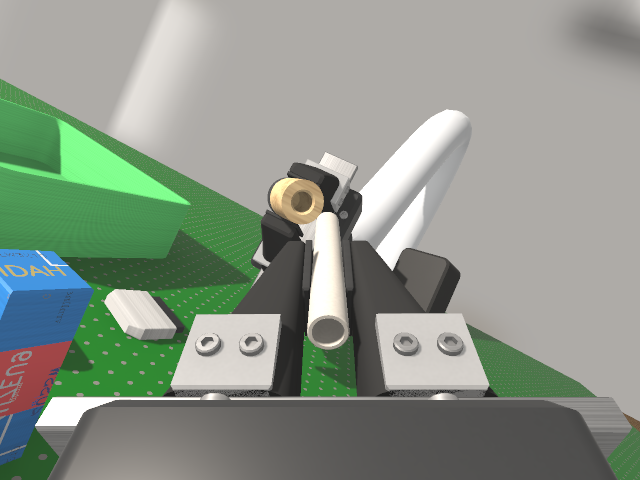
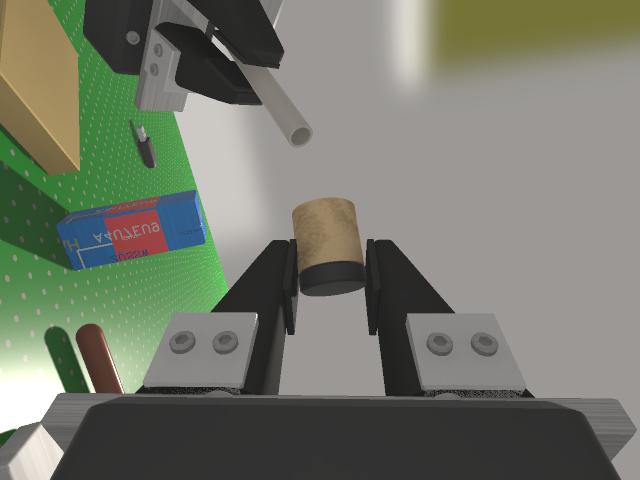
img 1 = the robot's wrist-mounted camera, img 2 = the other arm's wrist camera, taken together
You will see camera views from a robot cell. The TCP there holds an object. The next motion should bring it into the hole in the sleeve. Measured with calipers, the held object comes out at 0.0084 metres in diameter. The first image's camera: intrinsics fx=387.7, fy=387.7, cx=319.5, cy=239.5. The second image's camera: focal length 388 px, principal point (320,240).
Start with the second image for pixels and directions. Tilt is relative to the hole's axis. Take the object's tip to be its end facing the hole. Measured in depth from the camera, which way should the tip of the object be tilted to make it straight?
Away from the camera
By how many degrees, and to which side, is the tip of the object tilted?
20.0° to the right
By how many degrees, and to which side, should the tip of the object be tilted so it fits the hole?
20.0° to the left
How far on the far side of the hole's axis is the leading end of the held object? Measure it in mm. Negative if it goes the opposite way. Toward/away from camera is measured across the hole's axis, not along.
-4
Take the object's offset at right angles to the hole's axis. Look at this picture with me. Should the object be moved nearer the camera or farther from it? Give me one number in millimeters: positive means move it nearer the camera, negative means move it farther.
-4 mm
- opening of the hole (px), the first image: (303,202)
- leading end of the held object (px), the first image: (327,222)
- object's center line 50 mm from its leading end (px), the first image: (327,283)
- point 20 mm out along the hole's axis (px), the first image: (320,207)
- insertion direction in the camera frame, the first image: [-0.38, -0.18, 0.91]
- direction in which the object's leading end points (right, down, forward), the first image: [0.02, -0.34, 0.94]
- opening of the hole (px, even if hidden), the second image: (323,211)
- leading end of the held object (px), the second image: (300,136)
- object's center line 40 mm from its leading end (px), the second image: (255,71)
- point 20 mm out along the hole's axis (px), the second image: (315,154)
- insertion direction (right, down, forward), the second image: [0.12, 0.94, -0.33]
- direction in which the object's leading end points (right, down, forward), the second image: [0.44, 0.73, -0.52]
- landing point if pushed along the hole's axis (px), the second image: (309,208)
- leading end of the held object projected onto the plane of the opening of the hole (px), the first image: (304,214)
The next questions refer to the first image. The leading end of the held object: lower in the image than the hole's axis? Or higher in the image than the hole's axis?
lower
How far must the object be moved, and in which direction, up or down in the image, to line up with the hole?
5 mm up
